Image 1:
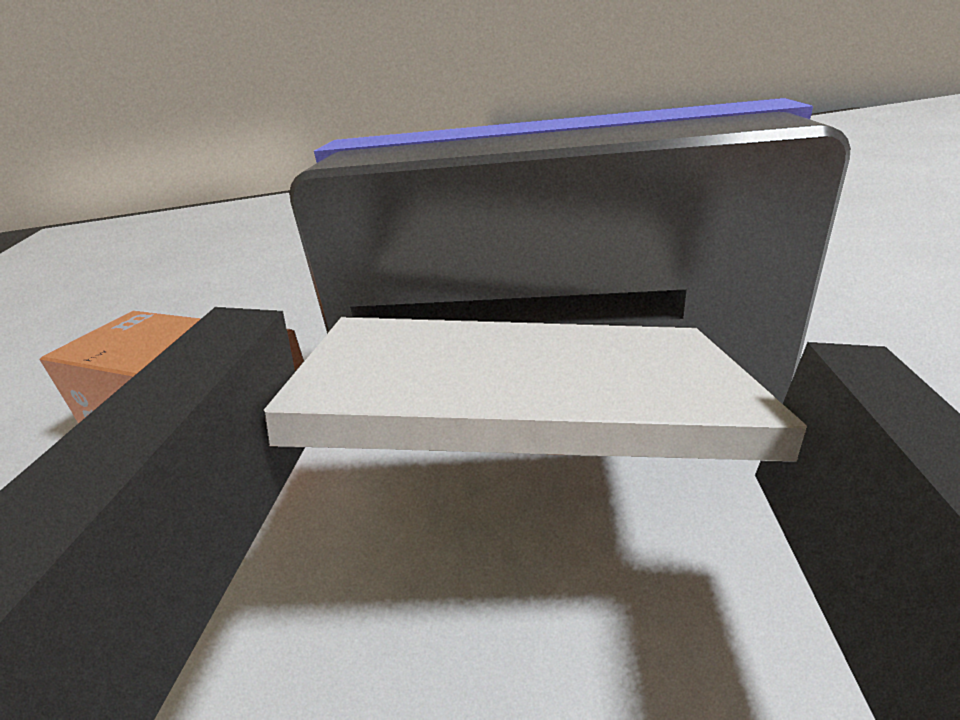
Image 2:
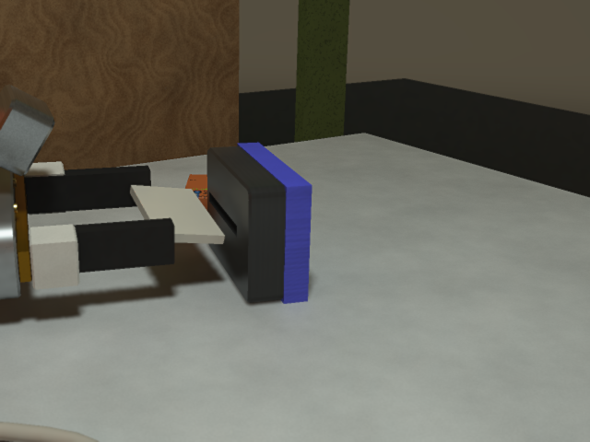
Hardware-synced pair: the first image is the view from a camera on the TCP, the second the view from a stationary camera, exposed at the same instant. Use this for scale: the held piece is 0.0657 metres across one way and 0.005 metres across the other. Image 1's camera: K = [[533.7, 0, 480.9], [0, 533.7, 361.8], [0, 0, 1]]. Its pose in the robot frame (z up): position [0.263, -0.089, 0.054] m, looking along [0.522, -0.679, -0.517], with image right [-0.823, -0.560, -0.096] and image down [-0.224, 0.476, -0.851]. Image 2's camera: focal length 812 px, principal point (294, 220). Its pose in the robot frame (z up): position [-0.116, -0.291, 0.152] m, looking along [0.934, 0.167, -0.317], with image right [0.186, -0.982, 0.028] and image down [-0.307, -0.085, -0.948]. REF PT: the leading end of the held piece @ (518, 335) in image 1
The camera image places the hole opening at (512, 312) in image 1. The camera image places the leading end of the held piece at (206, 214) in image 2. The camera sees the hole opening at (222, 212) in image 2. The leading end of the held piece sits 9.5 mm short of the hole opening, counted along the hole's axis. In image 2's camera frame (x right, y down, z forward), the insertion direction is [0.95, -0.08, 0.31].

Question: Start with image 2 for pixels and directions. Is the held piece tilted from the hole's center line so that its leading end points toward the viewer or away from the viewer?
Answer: Away
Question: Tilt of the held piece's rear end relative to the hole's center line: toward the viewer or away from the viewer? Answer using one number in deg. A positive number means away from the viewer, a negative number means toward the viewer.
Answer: -8
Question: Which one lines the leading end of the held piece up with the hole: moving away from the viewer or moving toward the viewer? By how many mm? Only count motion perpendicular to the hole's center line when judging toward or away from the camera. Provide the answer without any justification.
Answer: Away, 1 mm
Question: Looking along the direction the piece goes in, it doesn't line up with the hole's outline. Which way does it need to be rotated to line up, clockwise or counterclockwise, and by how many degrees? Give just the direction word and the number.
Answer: counterclockwise 7
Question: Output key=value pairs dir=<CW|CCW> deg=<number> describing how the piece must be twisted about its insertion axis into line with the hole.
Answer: dir=CCW deg=7
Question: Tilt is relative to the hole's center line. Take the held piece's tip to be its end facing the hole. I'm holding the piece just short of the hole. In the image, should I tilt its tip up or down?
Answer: Up
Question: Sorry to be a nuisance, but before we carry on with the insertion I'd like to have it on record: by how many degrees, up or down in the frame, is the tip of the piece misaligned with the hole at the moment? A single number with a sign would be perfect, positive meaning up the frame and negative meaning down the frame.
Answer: -7°
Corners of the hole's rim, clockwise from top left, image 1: (349, 306), (686, 289), (683, 319), (356, 333)
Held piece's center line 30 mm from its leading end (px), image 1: (530, 409)
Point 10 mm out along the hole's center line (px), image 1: (510, 336)
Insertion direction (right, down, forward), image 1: [0.09, -0.52, 0.85]
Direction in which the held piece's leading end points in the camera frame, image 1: [0.01, -0.38, 0.93]
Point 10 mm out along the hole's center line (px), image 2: (205, 214)
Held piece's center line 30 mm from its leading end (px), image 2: (155, 212)
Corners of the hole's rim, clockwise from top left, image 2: (209, 191), (236, 225), (236, 237), (209, 201)
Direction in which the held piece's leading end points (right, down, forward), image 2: [0.90, 0.05, 0.44]
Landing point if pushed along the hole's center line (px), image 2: (222, 213)
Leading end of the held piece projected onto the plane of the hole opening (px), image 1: (519, 312)
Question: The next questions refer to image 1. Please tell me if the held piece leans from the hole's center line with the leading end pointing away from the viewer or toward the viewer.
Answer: Away
